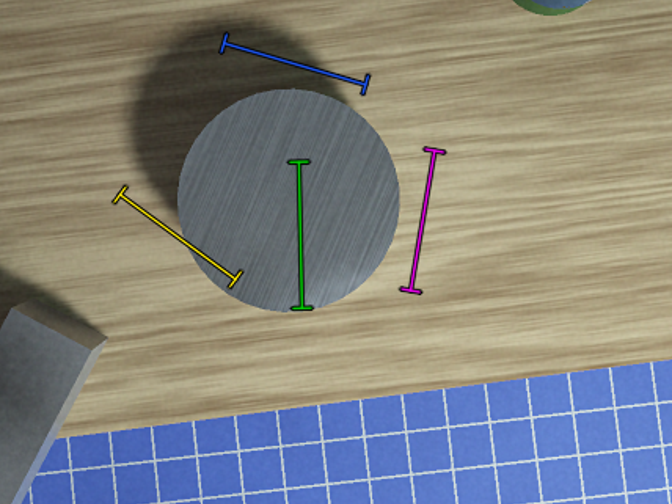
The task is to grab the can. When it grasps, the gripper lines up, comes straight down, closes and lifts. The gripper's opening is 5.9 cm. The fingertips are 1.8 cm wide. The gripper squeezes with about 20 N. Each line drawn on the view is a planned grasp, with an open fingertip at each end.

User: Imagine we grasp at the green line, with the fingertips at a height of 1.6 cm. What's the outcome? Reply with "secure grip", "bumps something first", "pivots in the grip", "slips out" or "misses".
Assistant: bumps something first
